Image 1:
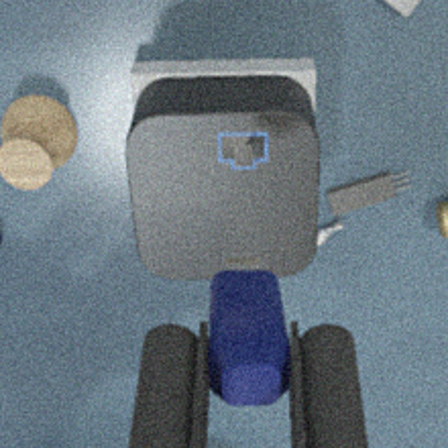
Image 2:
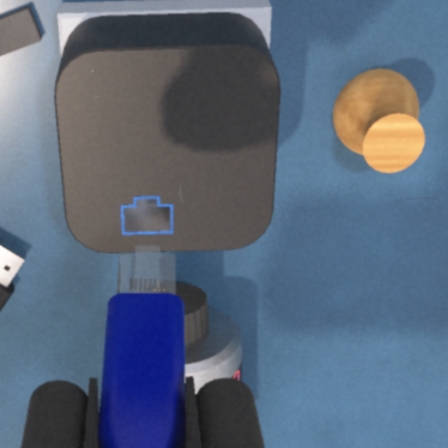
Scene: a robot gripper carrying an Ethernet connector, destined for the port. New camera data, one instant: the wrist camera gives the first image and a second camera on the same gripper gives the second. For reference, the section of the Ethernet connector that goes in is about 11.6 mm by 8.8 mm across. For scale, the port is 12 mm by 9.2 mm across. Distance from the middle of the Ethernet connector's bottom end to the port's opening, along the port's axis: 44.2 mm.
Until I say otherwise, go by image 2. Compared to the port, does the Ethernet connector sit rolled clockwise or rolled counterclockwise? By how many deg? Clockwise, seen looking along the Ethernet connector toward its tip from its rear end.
Clockwise, 1°

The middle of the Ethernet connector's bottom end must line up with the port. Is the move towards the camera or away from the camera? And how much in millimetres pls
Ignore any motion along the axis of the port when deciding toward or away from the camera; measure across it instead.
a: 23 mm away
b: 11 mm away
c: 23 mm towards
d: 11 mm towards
b

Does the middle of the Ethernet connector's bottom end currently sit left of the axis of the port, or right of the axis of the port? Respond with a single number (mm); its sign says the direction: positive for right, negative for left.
0

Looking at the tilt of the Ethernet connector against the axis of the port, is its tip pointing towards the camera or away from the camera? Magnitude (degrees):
Towards, 11°

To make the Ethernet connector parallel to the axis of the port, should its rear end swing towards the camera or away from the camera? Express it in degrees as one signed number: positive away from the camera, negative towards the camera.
-11

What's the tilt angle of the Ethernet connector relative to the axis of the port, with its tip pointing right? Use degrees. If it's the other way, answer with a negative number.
1
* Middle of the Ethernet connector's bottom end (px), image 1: [243, 270]
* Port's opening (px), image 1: [243, 147]
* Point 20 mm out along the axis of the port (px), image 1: [243, 180]
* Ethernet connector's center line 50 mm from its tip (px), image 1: [250, 372]
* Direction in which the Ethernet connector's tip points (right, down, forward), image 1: [-0.05, -0.46, 0.89]
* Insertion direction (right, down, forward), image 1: [-0.02, -0.62, 0.78]
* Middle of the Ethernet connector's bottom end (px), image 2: [147, 265]
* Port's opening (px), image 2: [147, 219]
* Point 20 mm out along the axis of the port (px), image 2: [147, 257]
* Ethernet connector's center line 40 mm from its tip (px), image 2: [142, 410]
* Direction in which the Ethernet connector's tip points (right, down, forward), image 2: [0.02, -0.74, 0.67]
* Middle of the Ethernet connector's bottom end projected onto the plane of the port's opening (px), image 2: [147, 178]
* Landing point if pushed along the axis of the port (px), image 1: [242, 185]

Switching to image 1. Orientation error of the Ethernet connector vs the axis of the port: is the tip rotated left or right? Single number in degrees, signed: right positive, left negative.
-1
